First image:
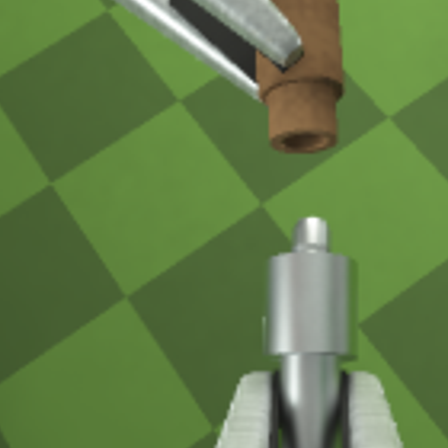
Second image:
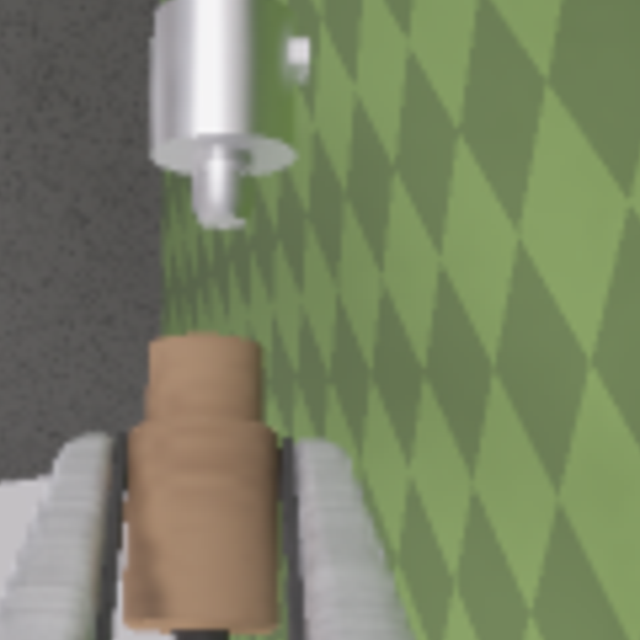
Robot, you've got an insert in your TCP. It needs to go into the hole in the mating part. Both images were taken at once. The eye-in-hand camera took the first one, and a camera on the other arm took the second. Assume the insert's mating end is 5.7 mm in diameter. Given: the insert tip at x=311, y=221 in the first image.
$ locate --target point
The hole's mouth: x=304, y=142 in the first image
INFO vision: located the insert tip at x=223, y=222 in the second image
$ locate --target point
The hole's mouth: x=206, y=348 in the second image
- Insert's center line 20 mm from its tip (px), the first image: x=310, y=359
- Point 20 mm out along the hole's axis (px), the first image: x=311, y=274
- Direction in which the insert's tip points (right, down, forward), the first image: [0.01, -0.96, 0.28]
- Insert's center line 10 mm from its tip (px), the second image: x=223, y=118
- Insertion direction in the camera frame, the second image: [-0.02, 0.95, -0.33]
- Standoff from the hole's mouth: 12 mm
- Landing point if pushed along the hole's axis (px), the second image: x=220, y=349
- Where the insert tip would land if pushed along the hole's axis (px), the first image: x=306, y=144
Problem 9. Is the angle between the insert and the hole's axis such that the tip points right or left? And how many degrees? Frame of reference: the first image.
4 deg right
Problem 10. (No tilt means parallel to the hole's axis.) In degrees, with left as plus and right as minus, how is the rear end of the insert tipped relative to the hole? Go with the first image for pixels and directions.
+4°
